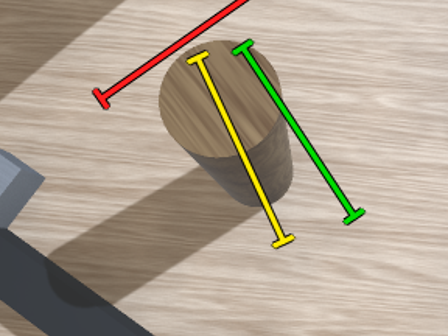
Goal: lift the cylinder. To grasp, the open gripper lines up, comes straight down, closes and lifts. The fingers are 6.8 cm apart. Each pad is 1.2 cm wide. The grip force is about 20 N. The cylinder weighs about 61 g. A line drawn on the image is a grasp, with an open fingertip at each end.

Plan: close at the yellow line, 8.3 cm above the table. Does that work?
Yes
